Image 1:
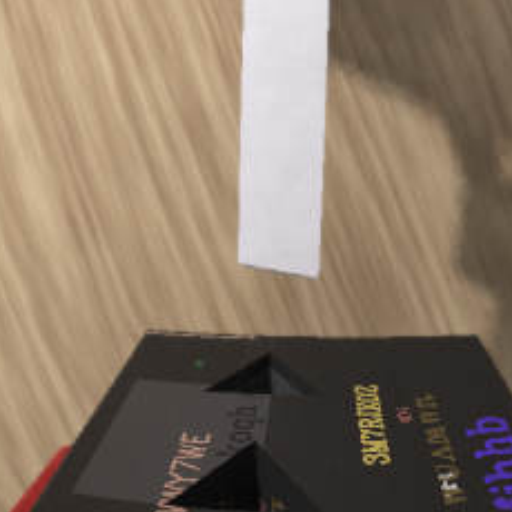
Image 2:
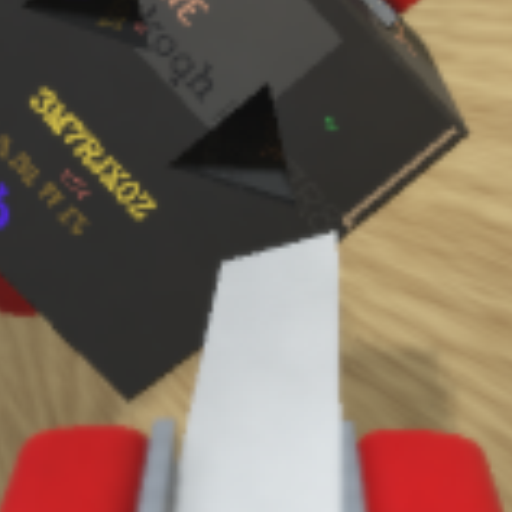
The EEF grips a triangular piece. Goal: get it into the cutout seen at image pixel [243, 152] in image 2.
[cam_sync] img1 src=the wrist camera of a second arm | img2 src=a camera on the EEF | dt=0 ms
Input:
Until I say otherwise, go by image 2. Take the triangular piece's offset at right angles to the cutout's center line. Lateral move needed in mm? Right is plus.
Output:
-4.0 mm

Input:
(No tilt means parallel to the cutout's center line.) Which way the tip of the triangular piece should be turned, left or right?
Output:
It should be turned to the left.

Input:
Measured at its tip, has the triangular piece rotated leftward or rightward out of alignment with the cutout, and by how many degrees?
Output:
Rightward, 2°

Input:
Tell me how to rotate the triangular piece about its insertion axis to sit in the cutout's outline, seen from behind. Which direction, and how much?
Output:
Counterclockwise, 24 degrees

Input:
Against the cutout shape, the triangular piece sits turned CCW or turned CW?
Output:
CW

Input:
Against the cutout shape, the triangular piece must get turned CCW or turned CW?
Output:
CCW

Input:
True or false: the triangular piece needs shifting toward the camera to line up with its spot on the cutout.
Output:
True
